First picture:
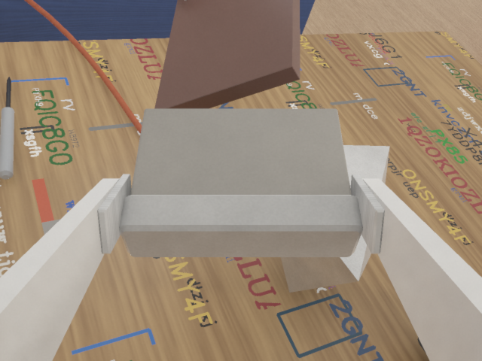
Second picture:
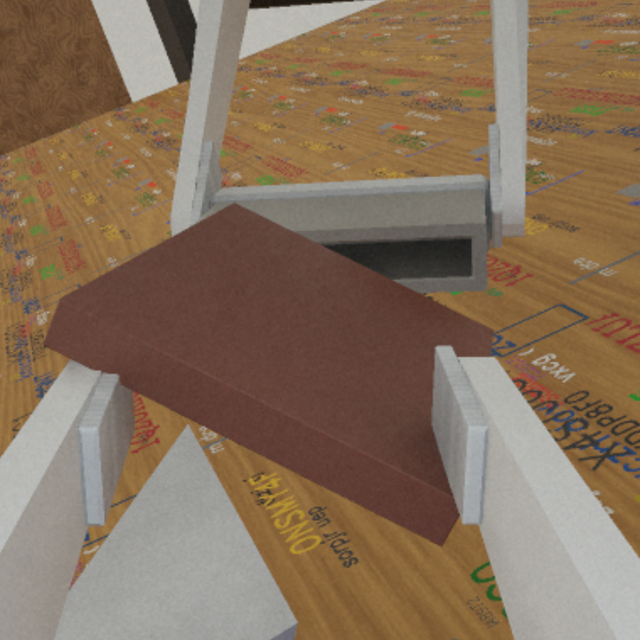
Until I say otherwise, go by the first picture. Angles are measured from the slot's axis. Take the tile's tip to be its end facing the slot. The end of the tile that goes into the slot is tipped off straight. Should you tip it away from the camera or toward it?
toward
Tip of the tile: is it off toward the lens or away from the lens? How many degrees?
Away from the lens, 3.7°
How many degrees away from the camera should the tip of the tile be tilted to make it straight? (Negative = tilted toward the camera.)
-3.7°
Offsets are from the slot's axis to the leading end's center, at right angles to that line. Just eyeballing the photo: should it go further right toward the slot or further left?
It should go further right.
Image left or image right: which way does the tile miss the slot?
Image left
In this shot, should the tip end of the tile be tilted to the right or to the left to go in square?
It should be tilted to the right.
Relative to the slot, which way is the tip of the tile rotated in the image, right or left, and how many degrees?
Left, 3.5 degrees
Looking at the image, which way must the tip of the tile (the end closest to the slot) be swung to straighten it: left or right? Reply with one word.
right
